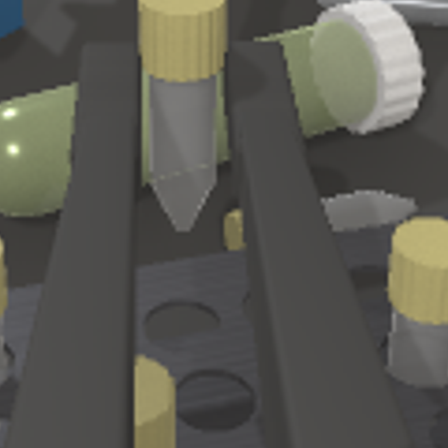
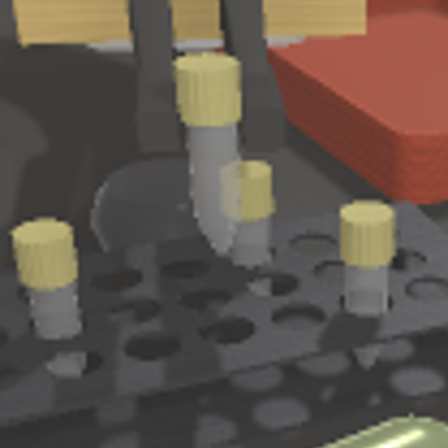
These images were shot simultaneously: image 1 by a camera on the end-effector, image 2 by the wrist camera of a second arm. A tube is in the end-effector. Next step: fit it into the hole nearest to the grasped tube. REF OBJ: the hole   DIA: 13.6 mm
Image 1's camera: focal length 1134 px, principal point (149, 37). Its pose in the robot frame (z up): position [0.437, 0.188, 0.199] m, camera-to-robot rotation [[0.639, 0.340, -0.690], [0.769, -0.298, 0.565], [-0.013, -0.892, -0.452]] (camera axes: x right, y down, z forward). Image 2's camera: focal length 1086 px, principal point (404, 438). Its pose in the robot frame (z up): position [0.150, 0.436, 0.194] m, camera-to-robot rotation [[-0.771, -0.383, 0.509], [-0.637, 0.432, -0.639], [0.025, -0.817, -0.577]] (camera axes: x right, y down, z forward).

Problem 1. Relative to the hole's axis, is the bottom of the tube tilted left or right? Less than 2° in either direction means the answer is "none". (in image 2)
none
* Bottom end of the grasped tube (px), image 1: (182, 226)
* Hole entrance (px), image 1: (182, 325)
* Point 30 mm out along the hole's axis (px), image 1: (182, 180)
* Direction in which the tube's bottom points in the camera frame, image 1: [0.01, 0.89, 0.45]
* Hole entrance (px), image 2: (227, 330)
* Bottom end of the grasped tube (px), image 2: (221, 252)
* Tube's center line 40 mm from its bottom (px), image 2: (206, 71)
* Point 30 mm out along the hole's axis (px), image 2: (217, 210)
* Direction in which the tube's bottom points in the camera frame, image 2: [-0.02, 0.82, 0.58]
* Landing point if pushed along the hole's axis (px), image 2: (227, 331)
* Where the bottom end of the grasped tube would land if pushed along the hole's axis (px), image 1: (182, 322)
